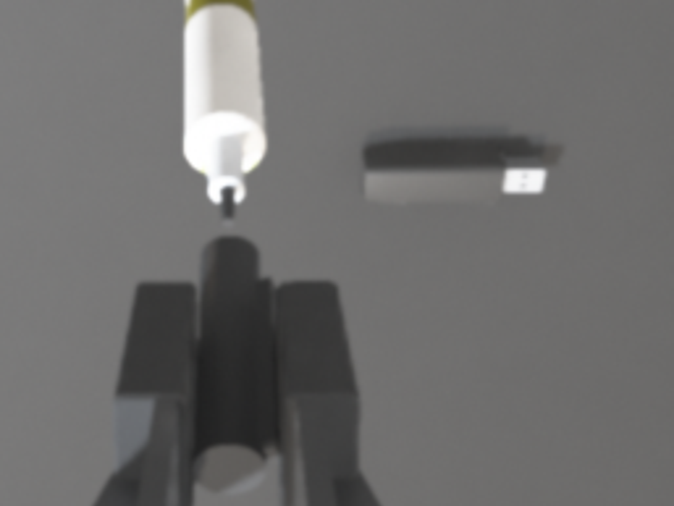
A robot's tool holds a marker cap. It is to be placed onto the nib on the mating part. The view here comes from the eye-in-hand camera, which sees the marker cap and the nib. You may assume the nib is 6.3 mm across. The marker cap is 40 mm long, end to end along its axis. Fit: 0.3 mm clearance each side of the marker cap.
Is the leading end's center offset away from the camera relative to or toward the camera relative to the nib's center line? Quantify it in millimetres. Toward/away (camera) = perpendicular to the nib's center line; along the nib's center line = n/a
Toward, 1.5 mm

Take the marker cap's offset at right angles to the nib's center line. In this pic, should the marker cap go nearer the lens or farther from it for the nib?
Farther

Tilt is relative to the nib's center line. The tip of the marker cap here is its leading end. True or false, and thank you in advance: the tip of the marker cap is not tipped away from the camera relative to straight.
False

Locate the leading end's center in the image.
(230, 257)

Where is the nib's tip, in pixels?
(228, 222)

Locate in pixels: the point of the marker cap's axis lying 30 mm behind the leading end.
(229, 409)

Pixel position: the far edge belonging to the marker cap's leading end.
(231, 279)

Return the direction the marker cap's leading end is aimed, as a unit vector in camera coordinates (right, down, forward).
[-0.02, -0.52, 0.85]

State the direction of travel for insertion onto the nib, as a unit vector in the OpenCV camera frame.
[-0.05, -0.56, 0.83]

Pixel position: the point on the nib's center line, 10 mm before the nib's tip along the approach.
(229, 267)

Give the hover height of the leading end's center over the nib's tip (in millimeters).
9.4 mm

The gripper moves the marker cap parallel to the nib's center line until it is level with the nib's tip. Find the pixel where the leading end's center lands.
(228, 215)
